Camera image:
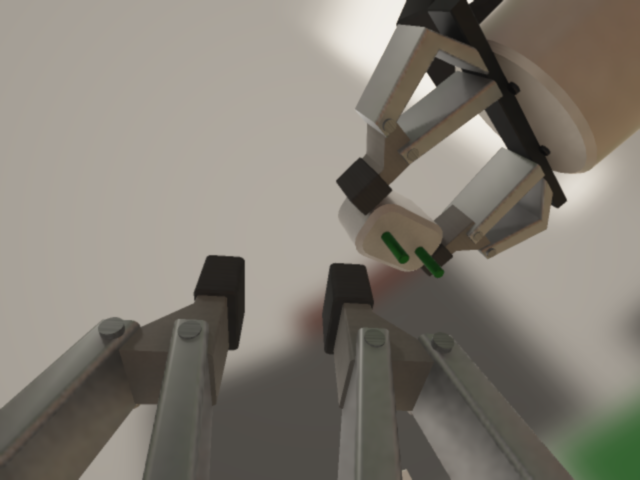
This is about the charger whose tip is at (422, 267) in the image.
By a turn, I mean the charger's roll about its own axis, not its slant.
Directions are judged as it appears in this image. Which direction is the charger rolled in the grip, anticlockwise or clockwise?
anticlockwise
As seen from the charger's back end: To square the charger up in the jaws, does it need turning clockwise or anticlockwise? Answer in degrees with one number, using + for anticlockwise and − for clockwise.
15.8
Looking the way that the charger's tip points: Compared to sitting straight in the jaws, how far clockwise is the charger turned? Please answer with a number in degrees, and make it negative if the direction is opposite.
15.8
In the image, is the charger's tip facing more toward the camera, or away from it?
toward
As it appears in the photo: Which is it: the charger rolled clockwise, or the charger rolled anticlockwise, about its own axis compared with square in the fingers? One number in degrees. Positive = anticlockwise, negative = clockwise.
15.8
